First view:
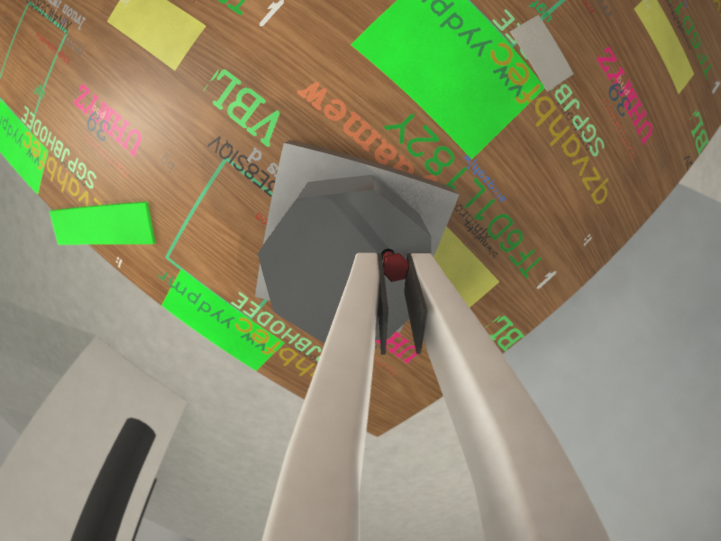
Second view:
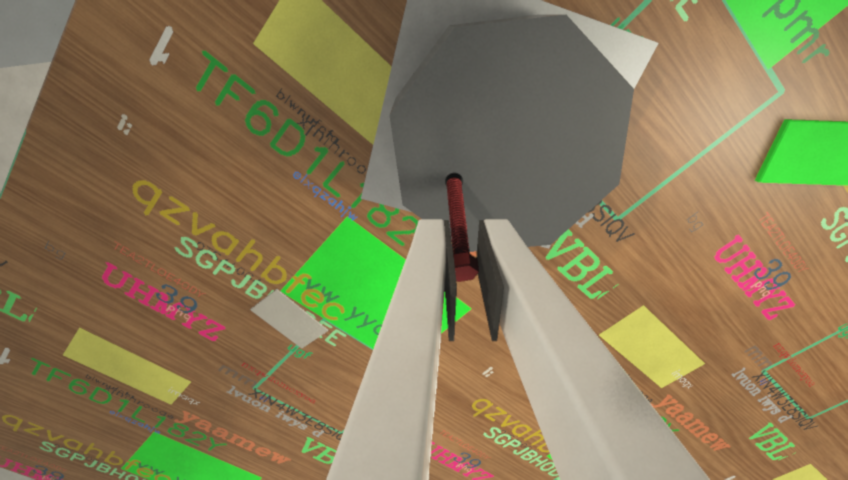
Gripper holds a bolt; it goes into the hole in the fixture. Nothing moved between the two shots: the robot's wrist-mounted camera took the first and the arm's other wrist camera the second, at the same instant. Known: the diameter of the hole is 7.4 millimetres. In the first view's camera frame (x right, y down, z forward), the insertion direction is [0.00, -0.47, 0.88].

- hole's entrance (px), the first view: (388, 255)
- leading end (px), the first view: (388, 257)
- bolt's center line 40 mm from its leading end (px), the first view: (395, 267)
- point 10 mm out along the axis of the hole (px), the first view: (389, 264)
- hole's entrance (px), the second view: (454, 181)
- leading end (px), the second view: (453, 183)
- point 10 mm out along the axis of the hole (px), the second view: (455, 191)
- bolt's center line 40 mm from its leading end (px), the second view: (462, 267)
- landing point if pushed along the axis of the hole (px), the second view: (453, 181)
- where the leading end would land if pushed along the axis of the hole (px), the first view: (388, 255)
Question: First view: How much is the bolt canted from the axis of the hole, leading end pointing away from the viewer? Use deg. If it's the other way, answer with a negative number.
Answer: 20
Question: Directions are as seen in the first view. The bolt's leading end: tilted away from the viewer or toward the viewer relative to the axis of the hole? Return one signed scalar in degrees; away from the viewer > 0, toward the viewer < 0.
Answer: 20
